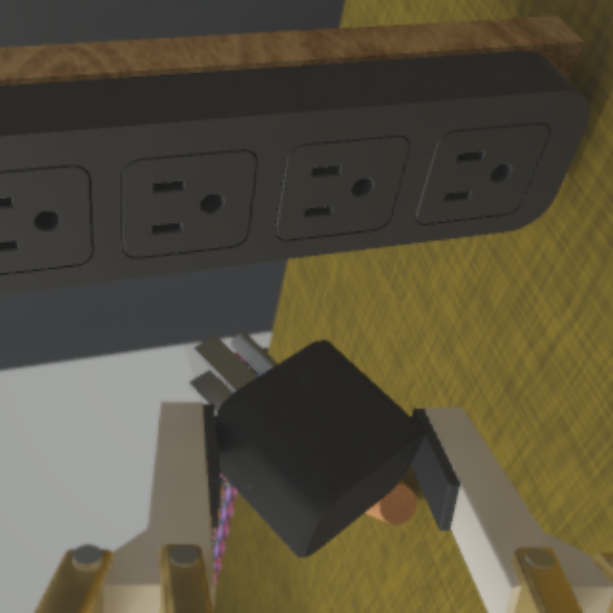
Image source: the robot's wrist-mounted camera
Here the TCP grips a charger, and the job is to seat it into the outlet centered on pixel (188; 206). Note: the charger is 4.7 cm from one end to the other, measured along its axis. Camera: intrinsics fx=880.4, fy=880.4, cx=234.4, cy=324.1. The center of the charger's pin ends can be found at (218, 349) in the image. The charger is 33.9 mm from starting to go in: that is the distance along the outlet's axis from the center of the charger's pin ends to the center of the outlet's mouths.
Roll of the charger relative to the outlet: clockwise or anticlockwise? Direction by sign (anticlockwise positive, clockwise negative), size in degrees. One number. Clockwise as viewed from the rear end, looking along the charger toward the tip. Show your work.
Across its tip, its midline runs from (190, 366) to (245, 334)
Matched to the outlet, that would run from (190, 366) to (245, 333)
So it's rolled about 0°
Answer: 0
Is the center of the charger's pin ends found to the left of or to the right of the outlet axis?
Left
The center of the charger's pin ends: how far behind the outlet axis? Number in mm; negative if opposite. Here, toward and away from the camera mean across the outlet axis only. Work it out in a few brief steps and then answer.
Tip at (218, 349), outlet at (188, 206)
Gap along the axis ≈ 33.9 mm
Pushed straight in, it lands at (184, 252)
Its miss has a component of 42.2 px away from the viewer
Scale that way ≈ 3.01 px/mm
Offset = 42.2 / 3.01 = 14.0 mm
Answer: 14.0
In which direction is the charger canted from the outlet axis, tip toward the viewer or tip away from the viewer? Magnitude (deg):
13° toward
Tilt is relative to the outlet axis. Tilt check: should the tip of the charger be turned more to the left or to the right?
right
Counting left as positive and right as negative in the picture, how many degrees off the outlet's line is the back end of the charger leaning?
-23°
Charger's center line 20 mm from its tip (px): (277, 408)
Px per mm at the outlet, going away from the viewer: 3.2
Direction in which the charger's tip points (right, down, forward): [-0.65, -0.63, 0.43]
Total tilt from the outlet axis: 26°
